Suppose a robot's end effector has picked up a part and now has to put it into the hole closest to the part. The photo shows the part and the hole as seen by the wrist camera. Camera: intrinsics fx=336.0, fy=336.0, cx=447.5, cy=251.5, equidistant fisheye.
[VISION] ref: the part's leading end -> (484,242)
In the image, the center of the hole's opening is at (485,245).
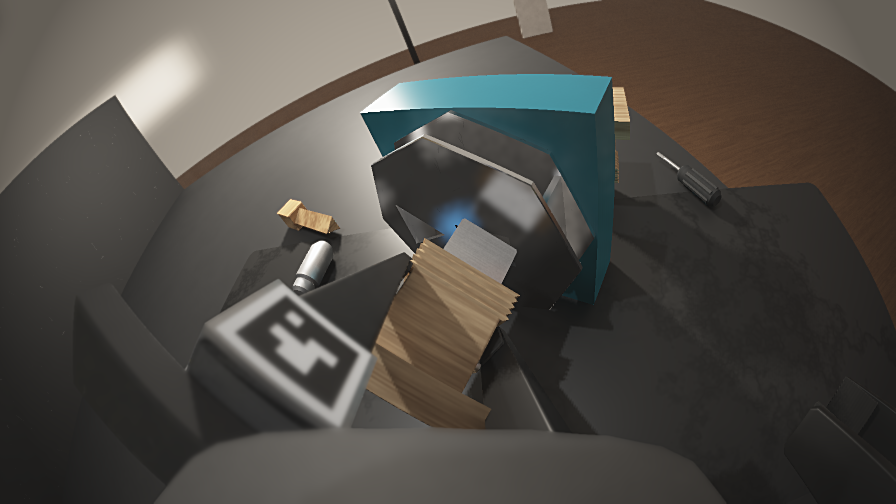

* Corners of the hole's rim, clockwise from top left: (454,224), (508,237), (516,266), (466,252)
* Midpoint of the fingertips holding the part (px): (446,303)
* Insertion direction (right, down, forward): [0.52, -0.73, 0.44]
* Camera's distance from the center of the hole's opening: 17.1 cm
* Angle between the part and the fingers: 53°
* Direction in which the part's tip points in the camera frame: [0.47, -0.75, 0.46]
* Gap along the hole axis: 7.0 mm
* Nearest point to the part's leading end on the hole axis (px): (478,255)
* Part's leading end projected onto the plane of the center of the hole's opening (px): (491,232)
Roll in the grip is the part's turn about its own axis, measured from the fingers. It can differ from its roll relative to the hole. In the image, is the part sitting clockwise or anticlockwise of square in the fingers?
anticlockwise
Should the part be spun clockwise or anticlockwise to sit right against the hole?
anticlockwise
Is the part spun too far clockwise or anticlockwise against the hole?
clockwise
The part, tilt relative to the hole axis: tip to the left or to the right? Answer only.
Left
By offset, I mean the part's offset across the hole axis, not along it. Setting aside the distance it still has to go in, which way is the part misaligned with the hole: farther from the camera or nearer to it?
Nearer
